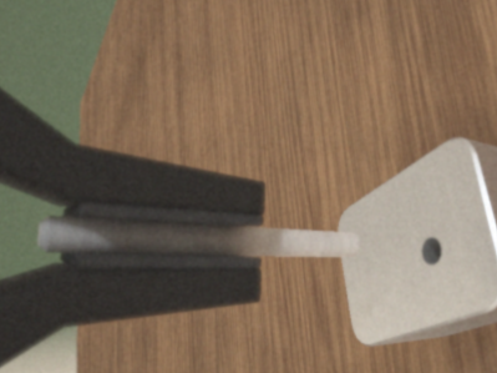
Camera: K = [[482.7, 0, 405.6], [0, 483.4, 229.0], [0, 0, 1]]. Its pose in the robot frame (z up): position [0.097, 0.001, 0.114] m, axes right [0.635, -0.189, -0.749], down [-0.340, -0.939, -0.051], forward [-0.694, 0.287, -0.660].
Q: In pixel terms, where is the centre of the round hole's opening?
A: (431, 251)
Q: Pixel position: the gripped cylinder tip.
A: (355, 245)
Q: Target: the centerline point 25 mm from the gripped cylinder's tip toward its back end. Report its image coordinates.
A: (244, 241)
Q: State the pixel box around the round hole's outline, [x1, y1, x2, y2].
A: [421, 237, 441, 265]
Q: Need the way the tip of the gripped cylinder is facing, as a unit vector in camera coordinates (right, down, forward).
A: [0.75, 0.05, 0.66]
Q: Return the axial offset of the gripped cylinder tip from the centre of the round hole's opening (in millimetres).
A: 23.1 mm
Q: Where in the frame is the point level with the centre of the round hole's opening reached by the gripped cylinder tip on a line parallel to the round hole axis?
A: (431, 247)
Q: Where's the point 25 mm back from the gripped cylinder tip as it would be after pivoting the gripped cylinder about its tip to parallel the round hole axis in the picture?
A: (244, 241)
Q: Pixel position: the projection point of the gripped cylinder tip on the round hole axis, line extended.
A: (355, 248)
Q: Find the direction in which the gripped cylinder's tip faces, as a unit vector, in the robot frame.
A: [0.00, 0.00, -1.00]
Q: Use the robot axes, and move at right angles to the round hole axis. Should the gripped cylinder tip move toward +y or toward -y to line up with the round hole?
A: -y
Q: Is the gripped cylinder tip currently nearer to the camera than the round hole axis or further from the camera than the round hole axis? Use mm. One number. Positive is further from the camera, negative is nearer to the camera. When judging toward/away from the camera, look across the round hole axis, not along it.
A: -0.1
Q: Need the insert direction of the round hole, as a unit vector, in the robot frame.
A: [0.00, 0.00, -1.00]
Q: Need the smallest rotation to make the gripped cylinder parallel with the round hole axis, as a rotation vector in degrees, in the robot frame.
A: [0, 0, 0]
